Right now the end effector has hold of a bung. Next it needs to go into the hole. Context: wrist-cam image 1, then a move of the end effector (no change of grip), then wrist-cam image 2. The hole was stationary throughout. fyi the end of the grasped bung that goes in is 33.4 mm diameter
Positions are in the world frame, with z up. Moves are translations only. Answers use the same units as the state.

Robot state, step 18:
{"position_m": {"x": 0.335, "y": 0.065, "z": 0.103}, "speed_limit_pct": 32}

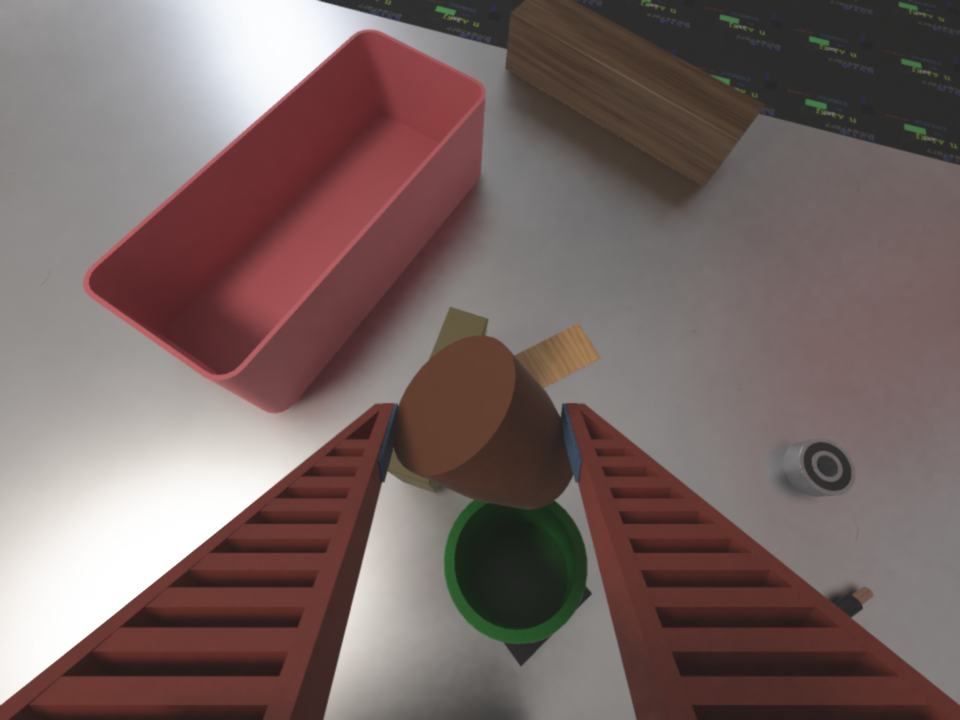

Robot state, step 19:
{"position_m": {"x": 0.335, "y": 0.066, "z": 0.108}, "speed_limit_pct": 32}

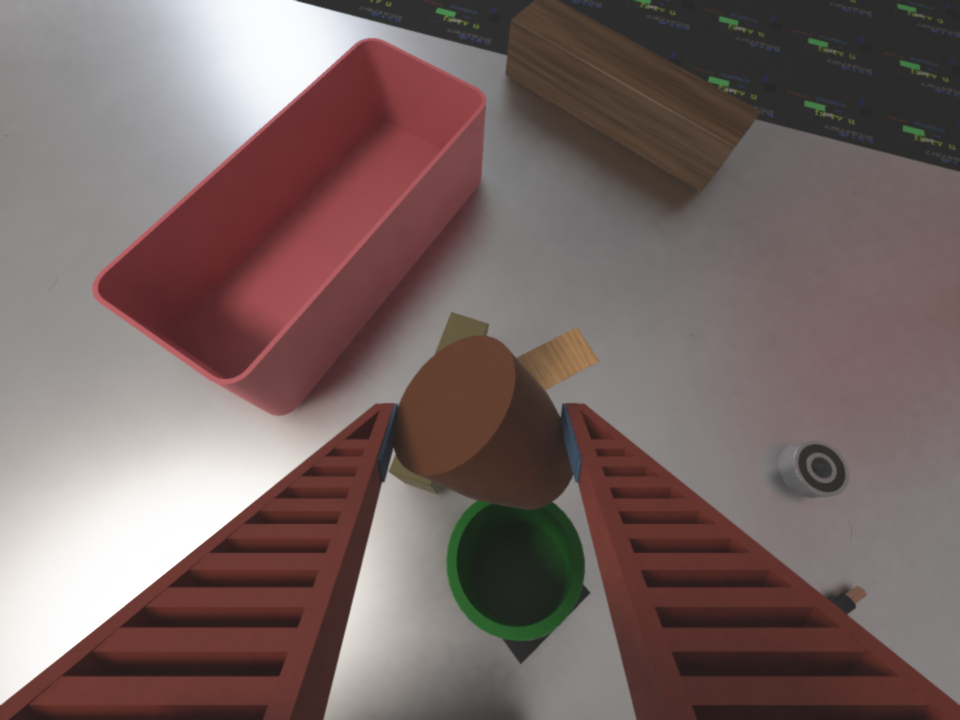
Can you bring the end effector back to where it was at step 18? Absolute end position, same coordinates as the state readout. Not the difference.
{"x": 0.335, "y": 0.065, "z": 0.103}
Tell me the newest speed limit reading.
32%
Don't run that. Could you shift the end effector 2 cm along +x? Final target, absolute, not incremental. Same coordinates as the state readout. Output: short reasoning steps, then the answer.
Now at {"x": 0.335, "y": 0.066, "z": 0.108}
Move by {"x": 0.020, "y": 0.000, "z": 0.000}
x: 0.335 + 0.020 = 0.355
y: 0.066 + 0.000 = 0.066
z: 0.108 + 0.000 = 0.108
Final answer: {"x": 0.355, "y": 0.066, "z": 0.108}
